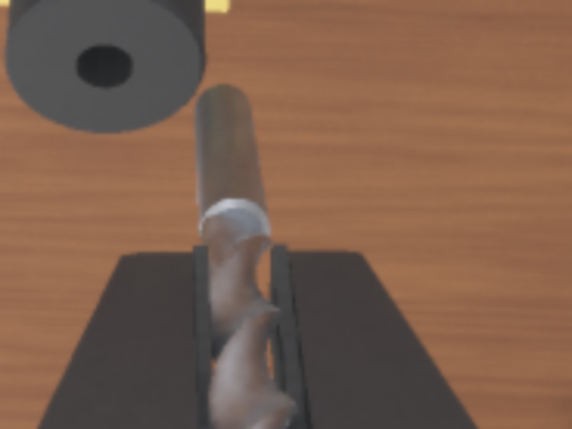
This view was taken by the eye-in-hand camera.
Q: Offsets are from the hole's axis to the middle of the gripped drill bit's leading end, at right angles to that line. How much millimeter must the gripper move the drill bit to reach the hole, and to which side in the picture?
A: 9 mm to the left
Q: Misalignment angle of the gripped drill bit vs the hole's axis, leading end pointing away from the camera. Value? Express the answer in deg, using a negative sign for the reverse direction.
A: 29
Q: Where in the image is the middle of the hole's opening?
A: [104, 66]
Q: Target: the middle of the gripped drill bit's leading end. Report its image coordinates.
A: [222, 110]
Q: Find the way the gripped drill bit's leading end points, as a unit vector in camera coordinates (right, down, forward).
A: [0.06, -0.48, 0.87]
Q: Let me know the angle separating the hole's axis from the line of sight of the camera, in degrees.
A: 44
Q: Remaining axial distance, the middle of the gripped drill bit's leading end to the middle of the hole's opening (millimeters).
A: 5 mm
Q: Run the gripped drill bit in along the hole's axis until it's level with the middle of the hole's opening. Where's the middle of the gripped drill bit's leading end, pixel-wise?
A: [221, 69]
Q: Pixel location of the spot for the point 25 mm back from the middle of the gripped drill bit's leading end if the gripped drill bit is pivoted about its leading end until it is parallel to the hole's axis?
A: [225, 368]
